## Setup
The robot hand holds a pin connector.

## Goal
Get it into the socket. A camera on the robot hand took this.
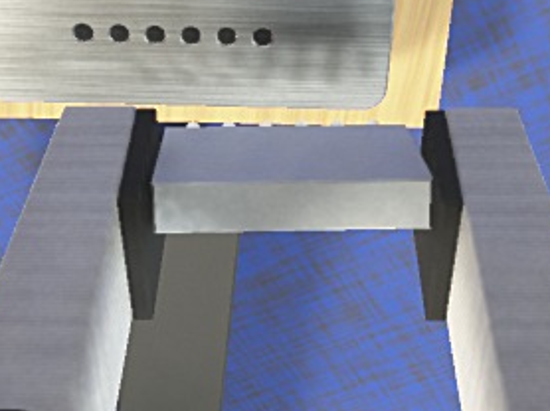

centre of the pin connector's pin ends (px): [283, 127]
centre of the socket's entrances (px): [173, 35]
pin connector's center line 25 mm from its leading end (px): [291, 191]
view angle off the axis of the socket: 29°
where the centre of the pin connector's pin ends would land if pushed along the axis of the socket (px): [283, 98]
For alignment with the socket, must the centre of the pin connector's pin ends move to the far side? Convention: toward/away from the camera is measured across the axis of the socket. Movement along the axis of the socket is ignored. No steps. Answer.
no
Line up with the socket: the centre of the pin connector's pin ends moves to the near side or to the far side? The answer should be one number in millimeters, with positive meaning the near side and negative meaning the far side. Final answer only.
8
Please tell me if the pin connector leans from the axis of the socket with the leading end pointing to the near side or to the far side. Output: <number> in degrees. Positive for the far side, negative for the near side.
17
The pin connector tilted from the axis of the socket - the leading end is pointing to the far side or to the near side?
far side
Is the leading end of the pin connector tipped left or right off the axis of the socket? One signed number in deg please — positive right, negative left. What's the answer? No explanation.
-1
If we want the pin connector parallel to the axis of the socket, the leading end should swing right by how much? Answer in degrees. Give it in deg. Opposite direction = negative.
1
